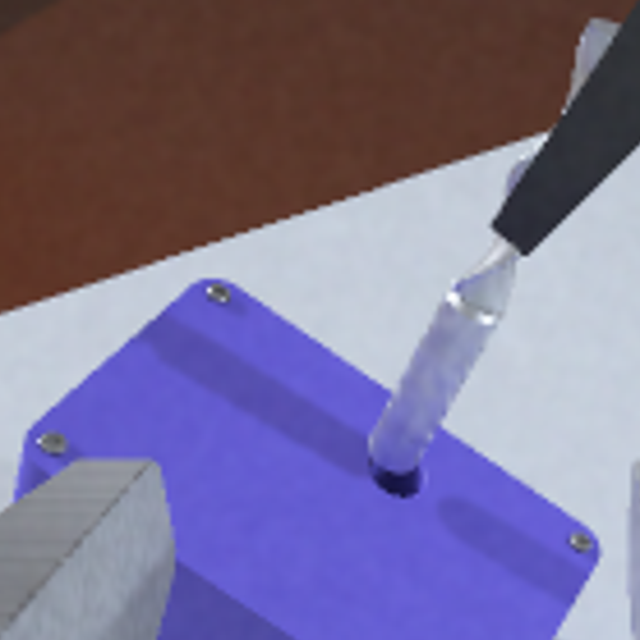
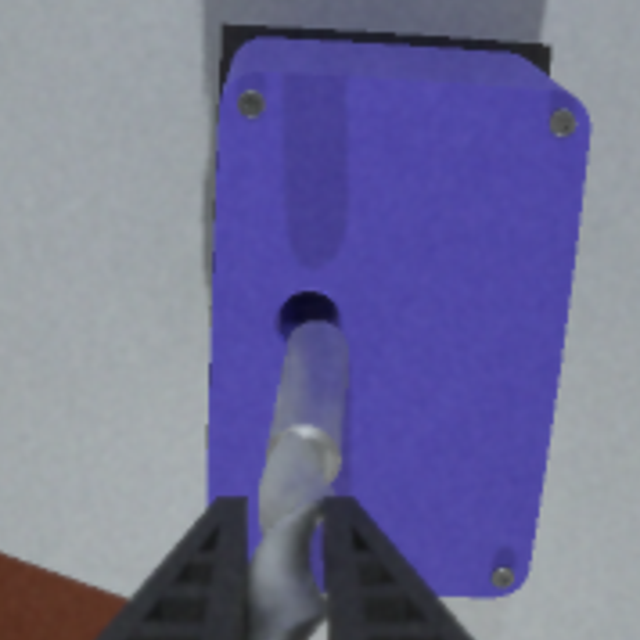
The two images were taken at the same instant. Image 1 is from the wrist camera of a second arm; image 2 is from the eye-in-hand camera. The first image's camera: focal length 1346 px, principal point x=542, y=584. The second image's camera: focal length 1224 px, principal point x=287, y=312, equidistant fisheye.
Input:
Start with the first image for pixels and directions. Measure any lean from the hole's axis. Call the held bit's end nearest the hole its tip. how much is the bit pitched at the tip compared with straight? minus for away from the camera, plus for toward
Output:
+4°
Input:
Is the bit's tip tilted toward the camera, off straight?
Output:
Yes.
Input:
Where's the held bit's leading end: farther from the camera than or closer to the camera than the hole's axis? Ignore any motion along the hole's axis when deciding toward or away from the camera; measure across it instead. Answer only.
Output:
Closer
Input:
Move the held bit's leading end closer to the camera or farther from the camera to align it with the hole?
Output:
Farther
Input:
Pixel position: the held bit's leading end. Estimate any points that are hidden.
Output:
x=391, y=454
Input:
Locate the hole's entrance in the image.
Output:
x=399, y=472
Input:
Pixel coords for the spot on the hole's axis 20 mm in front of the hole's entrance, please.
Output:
x=432, y=414
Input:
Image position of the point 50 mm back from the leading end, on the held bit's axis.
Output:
x=490, y=276
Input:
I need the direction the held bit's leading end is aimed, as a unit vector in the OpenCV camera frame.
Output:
[-0.42, 0.56, 0.71]
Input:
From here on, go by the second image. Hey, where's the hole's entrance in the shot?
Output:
x=309, y=321
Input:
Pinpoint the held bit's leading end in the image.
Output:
x=317, y=347
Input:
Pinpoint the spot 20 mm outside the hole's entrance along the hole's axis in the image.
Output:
x=311, y=363
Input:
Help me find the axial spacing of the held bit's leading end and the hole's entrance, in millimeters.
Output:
5.2 mm
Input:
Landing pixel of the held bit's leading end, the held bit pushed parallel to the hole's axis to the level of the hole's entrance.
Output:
x=317, y=337
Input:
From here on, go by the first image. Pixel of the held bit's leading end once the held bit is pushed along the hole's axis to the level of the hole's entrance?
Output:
x=383, y=469
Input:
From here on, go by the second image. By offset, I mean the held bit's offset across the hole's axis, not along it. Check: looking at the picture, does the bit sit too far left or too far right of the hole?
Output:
Too far right
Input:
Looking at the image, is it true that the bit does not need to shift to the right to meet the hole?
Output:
Yes
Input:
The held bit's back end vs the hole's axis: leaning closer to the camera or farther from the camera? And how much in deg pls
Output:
0 degrees
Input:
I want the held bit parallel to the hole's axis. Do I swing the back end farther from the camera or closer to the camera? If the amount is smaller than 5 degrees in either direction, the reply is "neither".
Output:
neither
